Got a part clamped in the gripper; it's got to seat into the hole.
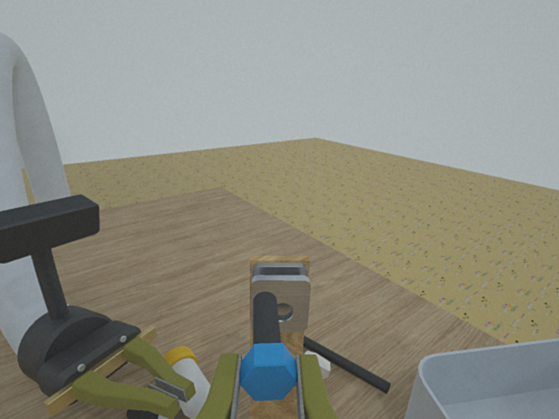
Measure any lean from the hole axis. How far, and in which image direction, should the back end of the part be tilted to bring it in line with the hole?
2° to the left

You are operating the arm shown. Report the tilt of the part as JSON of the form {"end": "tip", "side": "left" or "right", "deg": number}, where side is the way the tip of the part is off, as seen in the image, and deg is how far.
{"end": "tip", "side": "left", "deg": 2}

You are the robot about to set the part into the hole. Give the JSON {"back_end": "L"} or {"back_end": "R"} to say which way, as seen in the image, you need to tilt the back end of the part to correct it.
{"back_end": "L"}

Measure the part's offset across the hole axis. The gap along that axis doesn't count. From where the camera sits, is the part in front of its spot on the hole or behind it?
in front

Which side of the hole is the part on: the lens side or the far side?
the lens side

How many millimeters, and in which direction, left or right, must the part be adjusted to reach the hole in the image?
9.5 mm, right

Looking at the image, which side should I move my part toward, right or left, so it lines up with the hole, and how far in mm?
Right, 9.5 mm
